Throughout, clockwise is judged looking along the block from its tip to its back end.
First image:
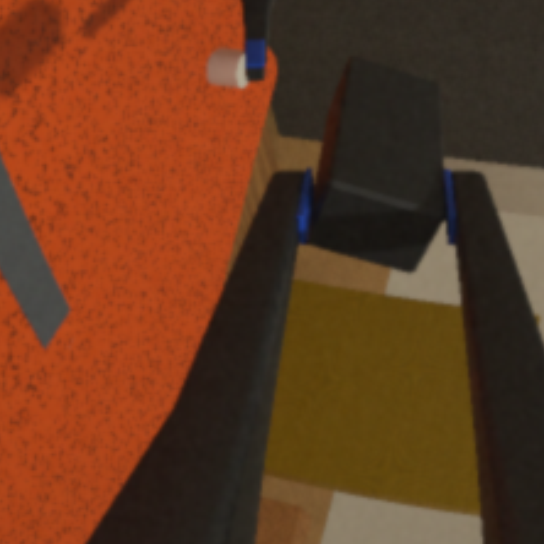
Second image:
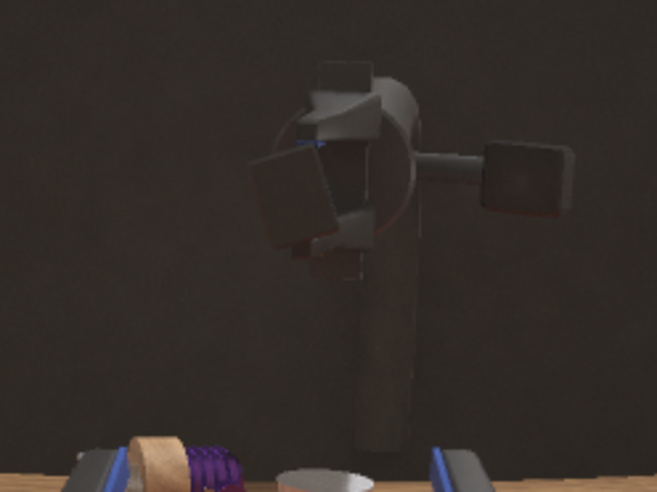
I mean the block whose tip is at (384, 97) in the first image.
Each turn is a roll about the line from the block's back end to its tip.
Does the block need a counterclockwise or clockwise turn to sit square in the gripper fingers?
clockwise

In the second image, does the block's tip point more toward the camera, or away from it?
toward
